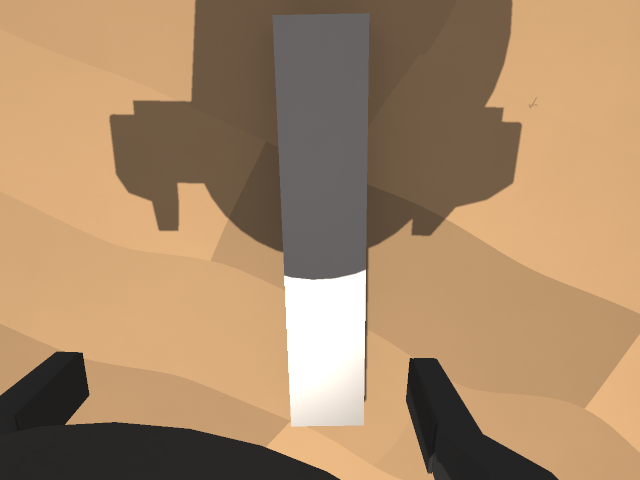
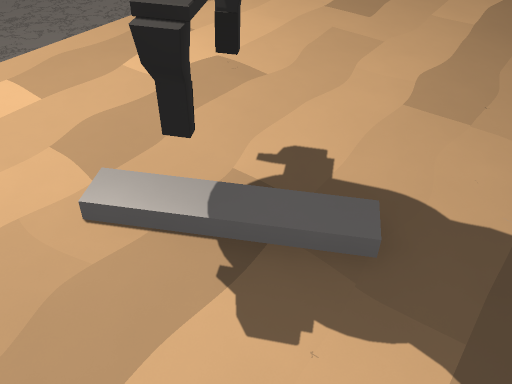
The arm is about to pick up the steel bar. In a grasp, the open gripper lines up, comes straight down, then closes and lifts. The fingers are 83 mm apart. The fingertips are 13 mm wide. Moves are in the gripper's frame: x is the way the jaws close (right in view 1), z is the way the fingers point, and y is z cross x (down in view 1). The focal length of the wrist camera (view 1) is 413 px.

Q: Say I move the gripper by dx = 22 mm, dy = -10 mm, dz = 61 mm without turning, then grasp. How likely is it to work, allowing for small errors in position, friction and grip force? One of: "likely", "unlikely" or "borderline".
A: likely

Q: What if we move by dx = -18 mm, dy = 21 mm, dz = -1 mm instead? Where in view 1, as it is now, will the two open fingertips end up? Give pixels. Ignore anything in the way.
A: (27, 443) and (335, 449)

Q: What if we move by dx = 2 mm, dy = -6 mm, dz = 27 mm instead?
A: (136, 306) and (398, 311)

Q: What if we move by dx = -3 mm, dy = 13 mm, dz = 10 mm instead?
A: (99, 392) and (386, 397)
